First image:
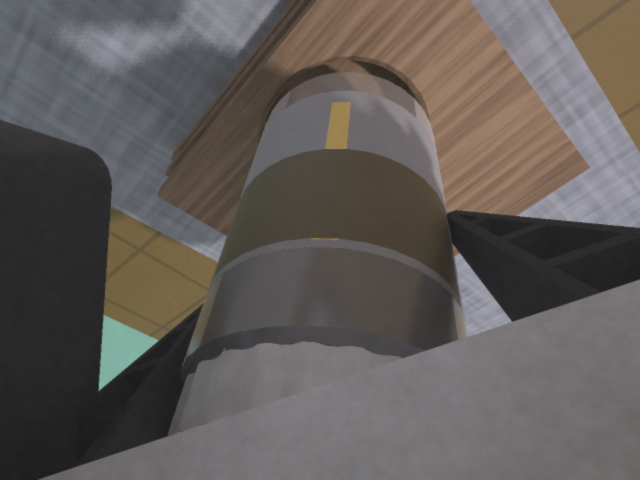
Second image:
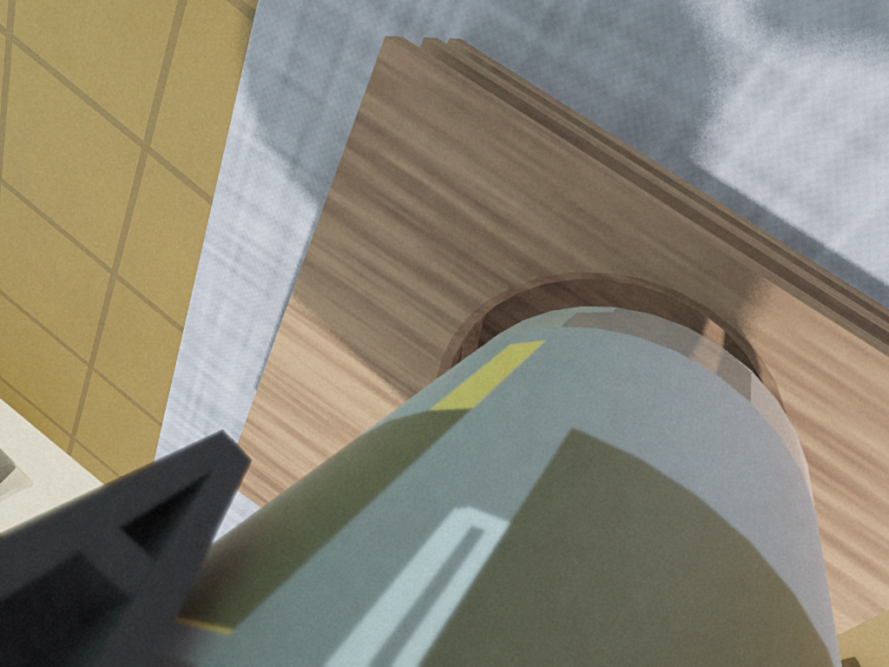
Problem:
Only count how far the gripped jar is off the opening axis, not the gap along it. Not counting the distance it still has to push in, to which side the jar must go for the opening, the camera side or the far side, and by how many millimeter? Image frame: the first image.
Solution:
To the far side, 4.3 mm.
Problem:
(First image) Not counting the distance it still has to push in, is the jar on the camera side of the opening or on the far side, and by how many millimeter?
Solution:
On the camera side, 4.3 mm.
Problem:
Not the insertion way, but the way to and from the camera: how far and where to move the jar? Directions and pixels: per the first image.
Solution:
4.3 mm farther from the camera
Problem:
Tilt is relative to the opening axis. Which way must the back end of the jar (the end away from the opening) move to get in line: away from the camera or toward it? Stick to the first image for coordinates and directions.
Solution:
Toward it
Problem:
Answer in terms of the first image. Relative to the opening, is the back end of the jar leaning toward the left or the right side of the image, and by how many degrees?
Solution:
Toward the left side, 10 degrees
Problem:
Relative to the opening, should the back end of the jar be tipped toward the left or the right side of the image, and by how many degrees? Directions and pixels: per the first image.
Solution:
Toward the right side, 10 degrees
